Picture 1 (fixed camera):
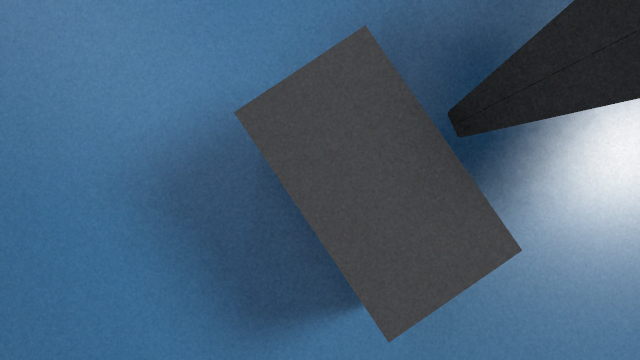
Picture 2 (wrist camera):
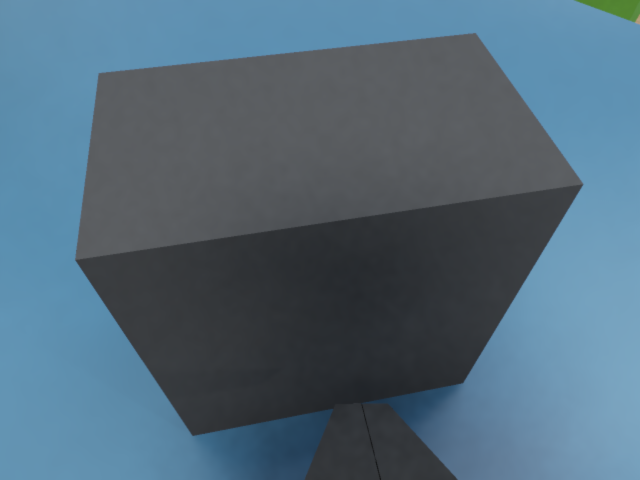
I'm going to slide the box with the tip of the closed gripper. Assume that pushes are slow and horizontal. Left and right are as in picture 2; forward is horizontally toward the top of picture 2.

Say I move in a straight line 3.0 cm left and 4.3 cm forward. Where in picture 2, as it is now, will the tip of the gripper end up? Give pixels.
[242, 255]

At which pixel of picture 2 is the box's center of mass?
[316, 258]

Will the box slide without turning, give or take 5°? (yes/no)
no

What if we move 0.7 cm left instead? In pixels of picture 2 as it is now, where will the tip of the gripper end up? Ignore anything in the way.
[328, 413]

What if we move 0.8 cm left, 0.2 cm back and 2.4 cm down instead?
[323, 453]

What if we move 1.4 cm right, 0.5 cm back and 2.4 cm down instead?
[412, 464]

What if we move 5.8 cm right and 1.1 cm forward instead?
[606, 368]

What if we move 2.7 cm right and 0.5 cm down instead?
[477, 421]

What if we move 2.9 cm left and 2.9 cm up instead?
[203, 358]

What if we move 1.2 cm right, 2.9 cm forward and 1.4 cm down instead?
[395, 325]
